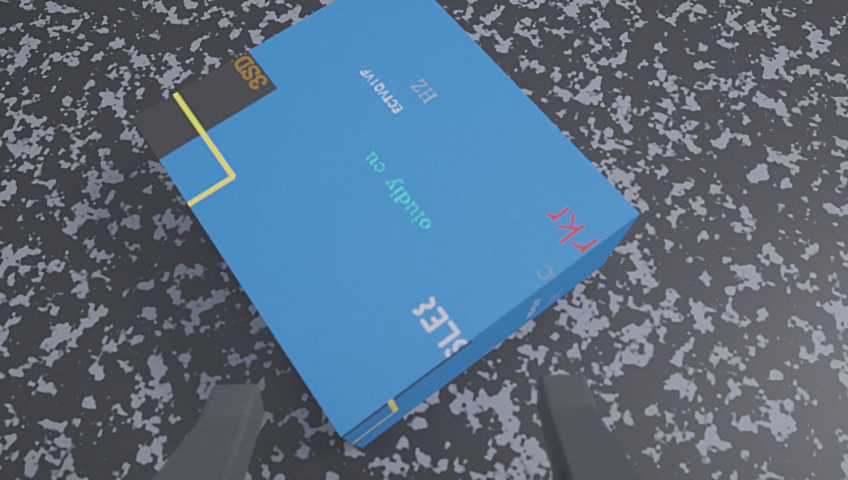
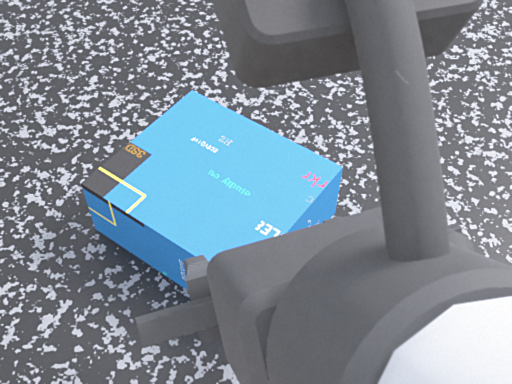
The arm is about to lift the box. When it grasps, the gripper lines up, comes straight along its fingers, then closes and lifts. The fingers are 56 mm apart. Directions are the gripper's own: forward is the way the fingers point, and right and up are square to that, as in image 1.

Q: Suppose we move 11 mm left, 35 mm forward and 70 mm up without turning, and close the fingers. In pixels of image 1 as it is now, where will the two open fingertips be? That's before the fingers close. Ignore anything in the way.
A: [193, 17] and [472, 6]

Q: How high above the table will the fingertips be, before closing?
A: 86 mm

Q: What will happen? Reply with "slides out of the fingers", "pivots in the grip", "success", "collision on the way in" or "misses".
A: misses

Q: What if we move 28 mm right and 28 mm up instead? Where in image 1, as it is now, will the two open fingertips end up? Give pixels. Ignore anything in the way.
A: [389, 279] and [697, 269]

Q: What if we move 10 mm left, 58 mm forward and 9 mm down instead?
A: [277, 285] and [468, 279]

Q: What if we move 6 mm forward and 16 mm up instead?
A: [256, 320] and [536, 311]
